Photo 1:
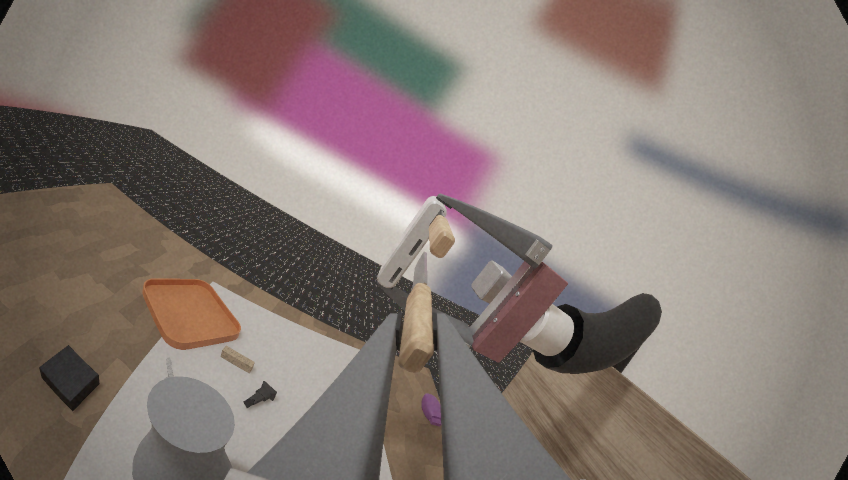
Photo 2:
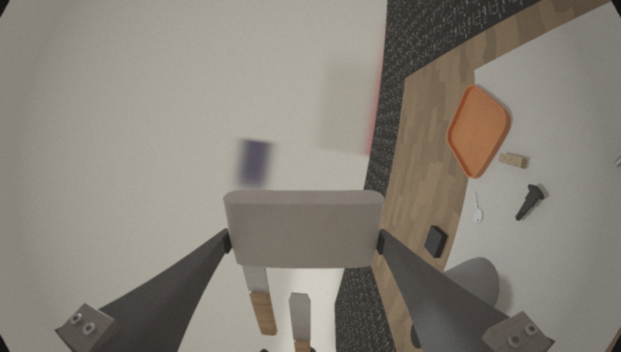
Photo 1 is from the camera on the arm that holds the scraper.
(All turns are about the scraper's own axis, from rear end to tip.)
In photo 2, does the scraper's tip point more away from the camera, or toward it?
Toward

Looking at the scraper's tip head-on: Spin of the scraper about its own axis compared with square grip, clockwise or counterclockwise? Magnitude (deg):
Counterclockwise, 30°
